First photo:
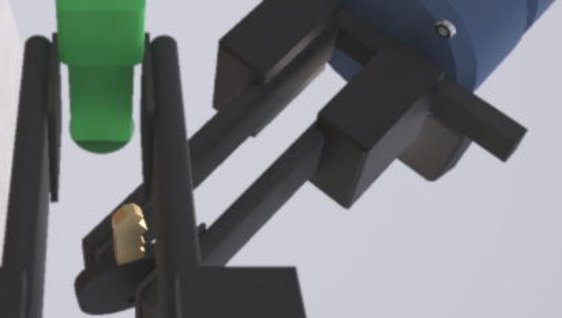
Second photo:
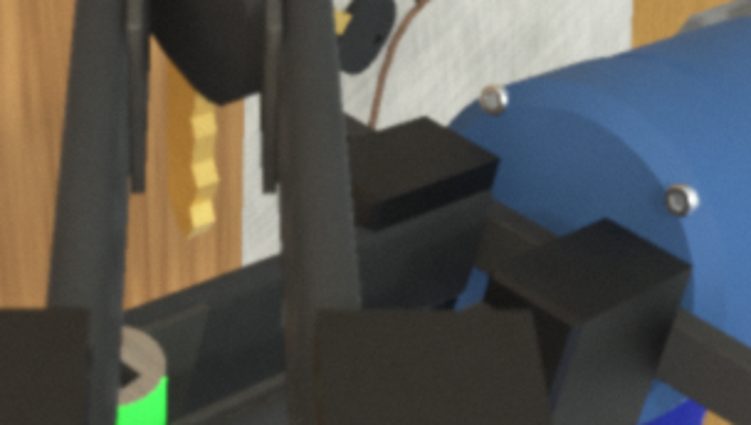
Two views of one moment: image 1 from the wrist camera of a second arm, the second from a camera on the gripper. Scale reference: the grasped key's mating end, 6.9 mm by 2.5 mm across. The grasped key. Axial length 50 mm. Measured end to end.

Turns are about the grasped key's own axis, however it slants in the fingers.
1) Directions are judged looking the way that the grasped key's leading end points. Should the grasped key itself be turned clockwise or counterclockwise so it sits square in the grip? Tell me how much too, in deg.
clockwise, 29°

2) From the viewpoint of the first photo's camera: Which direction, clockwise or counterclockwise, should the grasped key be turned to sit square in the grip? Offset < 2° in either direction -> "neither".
counterclockwise

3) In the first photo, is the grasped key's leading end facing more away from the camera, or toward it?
toward

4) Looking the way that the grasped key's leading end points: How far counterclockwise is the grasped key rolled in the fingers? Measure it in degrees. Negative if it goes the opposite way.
29

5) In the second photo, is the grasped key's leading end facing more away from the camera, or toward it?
away
